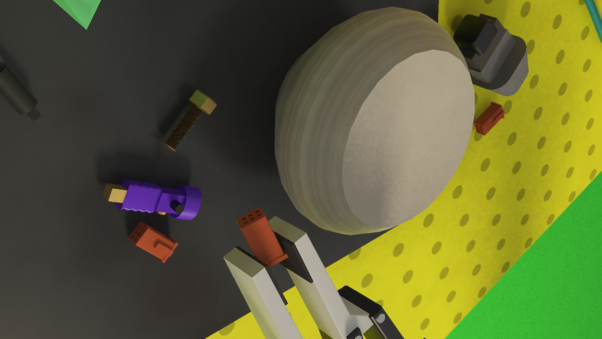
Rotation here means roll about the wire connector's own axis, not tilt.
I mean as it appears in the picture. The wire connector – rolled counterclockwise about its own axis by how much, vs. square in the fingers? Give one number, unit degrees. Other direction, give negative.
-16
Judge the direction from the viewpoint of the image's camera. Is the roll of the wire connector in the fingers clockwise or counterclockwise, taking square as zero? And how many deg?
16 degrees clockwise
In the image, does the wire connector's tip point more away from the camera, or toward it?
Toward
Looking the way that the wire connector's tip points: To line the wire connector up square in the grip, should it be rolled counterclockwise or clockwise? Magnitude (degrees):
16 degrees clockwise
